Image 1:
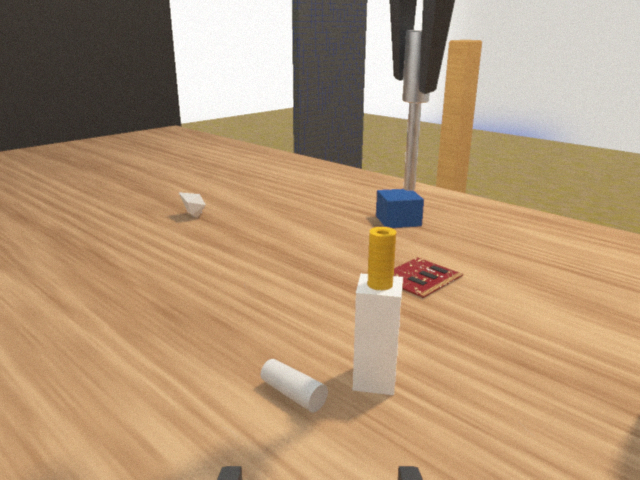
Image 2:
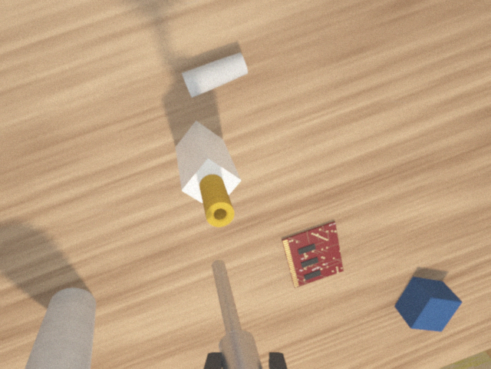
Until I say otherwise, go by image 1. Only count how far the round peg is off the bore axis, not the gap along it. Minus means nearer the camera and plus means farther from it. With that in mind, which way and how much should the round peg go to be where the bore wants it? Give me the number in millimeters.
-3.3 mm
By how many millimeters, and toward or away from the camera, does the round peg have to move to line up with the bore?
3.3 mm toward the camera.
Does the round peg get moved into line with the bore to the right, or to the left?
left
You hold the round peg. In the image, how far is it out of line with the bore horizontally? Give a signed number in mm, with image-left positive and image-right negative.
-11.3 mm
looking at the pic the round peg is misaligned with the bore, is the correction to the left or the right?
to the left
